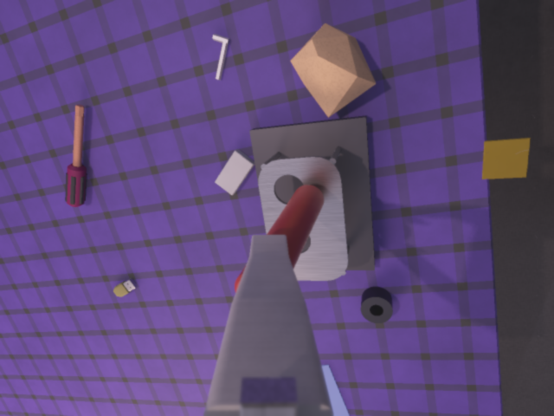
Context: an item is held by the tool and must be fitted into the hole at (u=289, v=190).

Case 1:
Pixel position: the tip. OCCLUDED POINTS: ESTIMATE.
x=309, y=198

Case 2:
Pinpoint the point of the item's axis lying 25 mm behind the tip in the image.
x=301, y=212

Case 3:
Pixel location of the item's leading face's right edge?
x=322, y=199

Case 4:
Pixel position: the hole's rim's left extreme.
x=273, y=188

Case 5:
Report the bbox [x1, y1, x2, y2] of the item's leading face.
[296, 186, 322, 210]

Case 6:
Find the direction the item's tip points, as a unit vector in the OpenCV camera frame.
[0.30, -0.42, 0.86]

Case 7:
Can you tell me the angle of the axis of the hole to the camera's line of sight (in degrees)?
22°

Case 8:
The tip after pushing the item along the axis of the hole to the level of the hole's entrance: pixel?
x=311, y=195

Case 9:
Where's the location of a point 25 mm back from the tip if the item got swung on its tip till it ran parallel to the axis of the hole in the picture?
x=303, y=210

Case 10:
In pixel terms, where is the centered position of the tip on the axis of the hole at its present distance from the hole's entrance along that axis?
x=286, y=193

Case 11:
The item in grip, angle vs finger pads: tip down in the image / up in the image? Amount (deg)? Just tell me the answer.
up, 5°

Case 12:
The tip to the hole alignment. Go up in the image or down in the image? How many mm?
up, 2.4 mm

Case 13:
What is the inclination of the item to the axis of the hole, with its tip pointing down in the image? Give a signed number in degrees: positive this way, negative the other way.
-5
